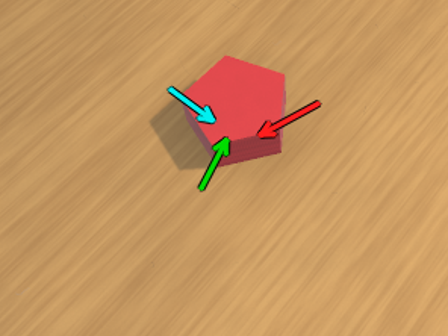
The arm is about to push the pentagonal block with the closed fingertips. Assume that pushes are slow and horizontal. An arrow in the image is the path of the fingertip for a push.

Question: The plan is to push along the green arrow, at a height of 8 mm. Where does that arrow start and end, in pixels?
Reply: From (201, 188) to (226, 140)

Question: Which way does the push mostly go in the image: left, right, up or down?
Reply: up

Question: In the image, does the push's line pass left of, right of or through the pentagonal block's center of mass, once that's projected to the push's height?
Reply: Through it

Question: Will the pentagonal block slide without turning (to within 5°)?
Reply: Yes
